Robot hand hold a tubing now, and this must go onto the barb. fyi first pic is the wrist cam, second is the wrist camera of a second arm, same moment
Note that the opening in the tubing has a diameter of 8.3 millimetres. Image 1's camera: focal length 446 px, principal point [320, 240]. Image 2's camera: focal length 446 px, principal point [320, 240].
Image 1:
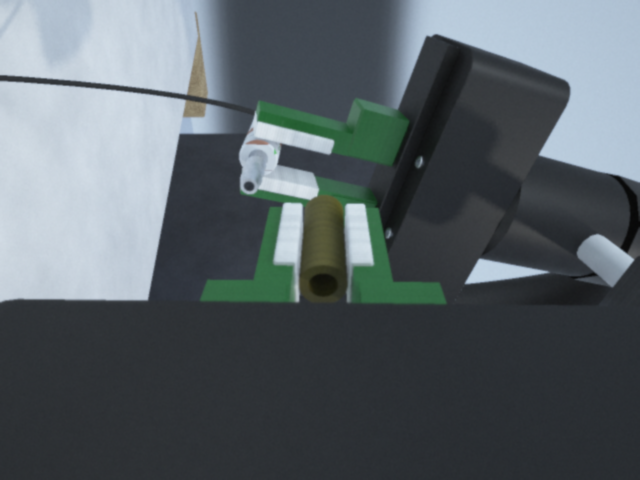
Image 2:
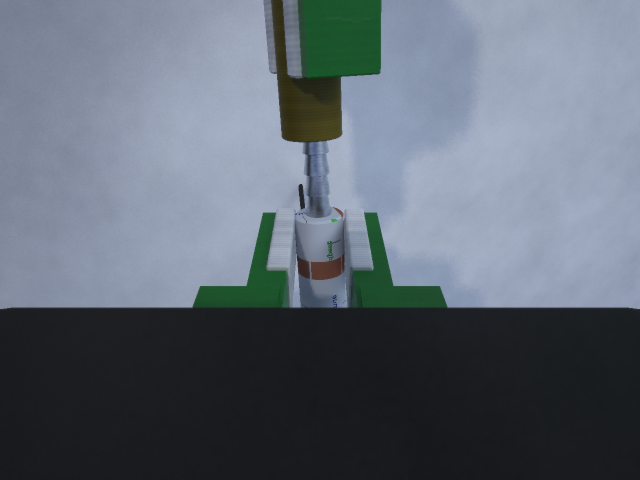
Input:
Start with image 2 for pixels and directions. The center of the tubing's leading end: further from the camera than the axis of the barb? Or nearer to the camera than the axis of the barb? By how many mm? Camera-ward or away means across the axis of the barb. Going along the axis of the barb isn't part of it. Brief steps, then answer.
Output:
Image 2: leading end at [312, 136], barb at [314, 131]
Image 1: leading end at [323, 211], barb at [249, 186]
Let g be the gap along the axis, d the offset away from image 2's camera, and s the offset to the right in image 2
s ≈ -0.7 mm
In image 2 it looks -1.1 mm out along the axis: 0.99 g + 0.17 d = -1.1
In image 1 it looks 27.5 mm across the axis (right is positive): -1.0 d - 0.1 s = 27.5
Solving: g = 3.6 mm, d = -27.4 mm
=> 27.4 mm nearer
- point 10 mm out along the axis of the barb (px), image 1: [244, 199]
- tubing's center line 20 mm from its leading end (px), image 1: [323, 242]
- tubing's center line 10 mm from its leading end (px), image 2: [309, 90]
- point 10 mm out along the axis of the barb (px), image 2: [312, 94]
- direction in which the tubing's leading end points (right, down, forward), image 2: [0.05, 0.92, 0.40]
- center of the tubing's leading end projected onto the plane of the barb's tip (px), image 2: [312, 152]
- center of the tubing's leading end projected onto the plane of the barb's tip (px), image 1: [324, 206]
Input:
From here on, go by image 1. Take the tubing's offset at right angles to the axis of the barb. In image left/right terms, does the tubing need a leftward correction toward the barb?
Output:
Yes
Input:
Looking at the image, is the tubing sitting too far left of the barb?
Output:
No
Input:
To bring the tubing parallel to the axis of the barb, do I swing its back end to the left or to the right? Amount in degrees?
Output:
0 degrees
